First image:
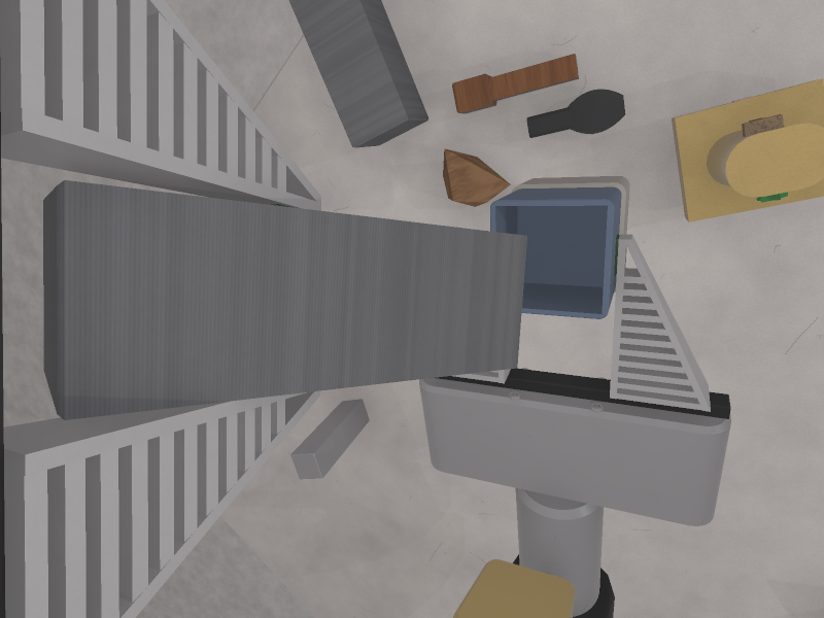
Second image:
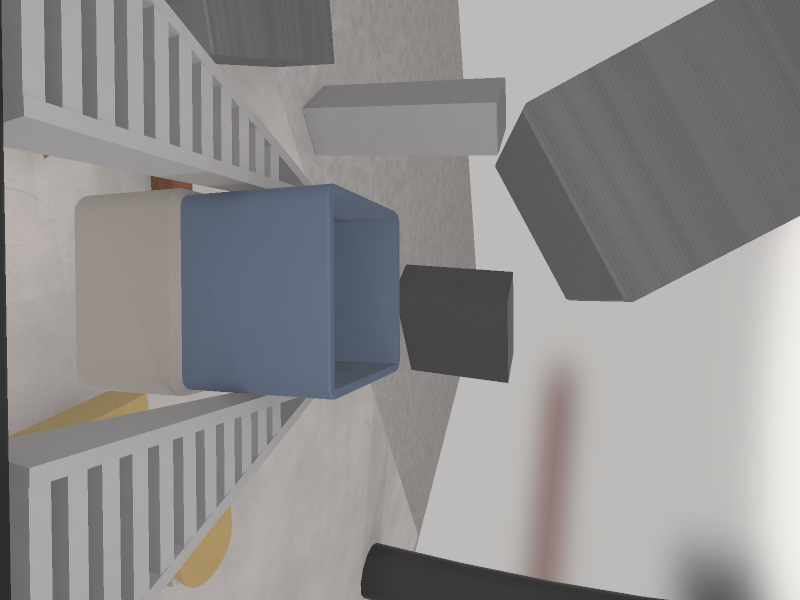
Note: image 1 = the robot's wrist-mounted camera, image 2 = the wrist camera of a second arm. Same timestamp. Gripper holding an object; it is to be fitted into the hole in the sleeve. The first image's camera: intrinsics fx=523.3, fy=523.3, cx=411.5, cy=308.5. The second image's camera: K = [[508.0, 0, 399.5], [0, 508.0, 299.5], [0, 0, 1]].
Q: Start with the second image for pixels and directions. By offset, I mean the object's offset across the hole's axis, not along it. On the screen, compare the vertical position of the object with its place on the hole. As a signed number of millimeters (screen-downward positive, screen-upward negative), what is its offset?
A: -14 mm
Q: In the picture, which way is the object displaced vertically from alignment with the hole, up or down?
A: Up
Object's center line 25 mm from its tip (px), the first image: [411, 296]
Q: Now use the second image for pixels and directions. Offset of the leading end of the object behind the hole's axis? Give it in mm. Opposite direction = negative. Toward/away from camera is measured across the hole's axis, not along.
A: -2
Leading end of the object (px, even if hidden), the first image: [477, 297]
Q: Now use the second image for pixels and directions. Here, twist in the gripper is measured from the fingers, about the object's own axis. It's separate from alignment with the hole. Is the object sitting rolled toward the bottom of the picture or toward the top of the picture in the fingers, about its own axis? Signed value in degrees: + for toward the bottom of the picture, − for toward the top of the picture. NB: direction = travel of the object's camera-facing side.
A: -5
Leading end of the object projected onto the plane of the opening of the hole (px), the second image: [365, 229]
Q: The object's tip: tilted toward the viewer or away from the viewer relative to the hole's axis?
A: Toward
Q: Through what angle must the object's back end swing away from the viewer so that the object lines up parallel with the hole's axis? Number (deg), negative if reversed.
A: -17
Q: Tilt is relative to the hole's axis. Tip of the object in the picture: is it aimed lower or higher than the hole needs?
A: lower
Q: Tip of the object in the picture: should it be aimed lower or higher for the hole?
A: higher
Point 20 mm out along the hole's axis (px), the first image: [536, 274]
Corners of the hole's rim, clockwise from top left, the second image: [333, 193], [397, 219], [397, 363], [334, 389]
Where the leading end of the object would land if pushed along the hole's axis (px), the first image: [509, 265]
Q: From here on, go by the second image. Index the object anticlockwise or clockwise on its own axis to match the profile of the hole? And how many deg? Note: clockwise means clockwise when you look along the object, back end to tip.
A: 3° clockwise
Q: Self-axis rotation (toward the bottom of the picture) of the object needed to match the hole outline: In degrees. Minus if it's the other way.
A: -3
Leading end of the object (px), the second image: [548, 221]
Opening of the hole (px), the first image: [548, 259]
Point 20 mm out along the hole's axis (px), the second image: [458, 291]
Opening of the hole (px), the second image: [370, 291]
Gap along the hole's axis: 38 mm
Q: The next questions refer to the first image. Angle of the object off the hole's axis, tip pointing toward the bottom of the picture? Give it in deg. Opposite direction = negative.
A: 12
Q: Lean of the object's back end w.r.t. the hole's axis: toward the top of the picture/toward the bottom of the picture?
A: Up
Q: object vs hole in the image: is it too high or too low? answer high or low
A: low
